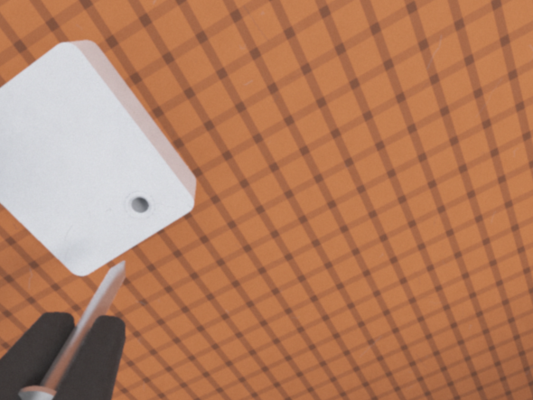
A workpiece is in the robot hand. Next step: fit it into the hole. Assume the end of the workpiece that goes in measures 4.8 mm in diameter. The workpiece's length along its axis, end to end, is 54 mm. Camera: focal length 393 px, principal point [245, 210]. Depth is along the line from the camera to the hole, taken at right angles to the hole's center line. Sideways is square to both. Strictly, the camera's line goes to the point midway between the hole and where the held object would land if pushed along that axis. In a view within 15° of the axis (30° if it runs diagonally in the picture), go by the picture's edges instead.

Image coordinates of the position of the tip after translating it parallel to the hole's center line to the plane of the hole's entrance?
[143, 210]
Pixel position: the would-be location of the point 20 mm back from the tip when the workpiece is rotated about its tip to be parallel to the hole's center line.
[108, 304]
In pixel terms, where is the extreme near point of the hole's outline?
[142, 199]
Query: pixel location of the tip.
[124, 261]
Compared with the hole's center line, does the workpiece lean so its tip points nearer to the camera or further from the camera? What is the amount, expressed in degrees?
2 degrees further
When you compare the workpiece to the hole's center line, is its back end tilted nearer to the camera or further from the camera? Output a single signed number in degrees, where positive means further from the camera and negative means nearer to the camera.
-2
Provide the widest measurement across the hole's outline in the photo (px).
18
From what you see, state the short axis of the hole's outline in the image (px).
16
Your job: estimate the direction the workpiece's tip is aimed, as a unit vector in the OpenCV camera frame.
[-0.01, -0.37, 0.93]
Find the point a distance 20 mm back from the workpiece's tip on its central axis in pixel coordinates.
[102, 300]
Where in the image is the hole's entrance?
[139, 206]
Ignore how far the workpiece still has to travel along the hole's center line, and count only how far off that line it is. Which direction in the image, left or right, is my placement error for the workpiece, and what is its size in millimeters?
Right, 2 mm
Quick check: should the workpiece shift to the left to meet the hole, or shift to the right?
It should shift to the left.
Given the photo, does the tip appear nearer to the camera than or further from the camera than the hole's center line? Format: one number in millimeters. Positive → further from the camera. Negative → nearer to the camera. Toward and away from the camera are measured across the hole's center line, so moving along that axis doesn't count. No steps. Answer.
1
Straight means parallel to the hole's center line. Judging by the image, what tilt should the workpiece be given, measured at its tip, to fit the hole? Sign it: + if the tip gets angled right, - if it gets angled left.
-5°
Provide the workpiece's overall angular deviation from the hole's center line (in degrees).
5
